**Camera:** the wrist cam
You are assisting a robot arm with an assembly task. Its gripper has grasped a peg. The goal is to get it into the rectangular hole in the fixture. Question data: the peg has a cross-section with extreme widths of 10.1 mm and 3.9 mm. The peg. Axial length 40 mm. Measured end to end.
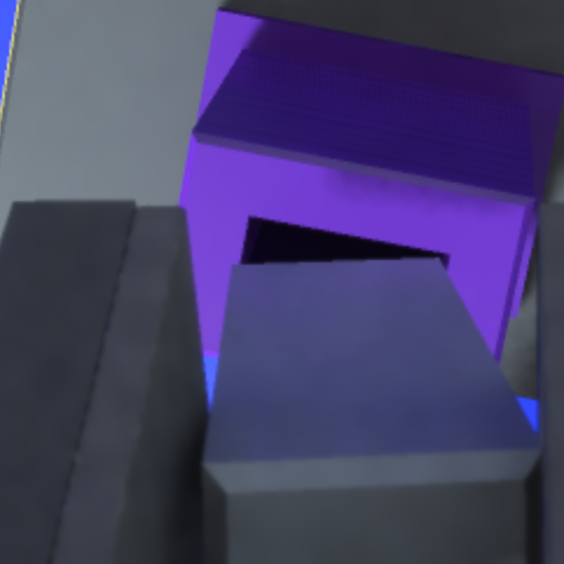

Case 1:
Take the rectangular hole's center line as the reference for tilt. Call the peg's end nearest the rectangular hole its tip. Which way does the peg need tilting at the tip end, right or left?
Right
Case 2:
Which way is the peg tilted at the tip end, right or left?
Left
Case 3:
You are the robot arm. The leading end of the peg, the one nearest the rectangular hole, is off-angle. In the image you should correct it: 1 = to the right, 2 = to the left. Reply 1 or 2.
1
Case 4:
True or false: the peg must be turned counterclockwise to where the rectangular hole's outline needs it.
False
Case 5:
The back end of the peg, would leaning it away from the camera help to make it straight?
Yes
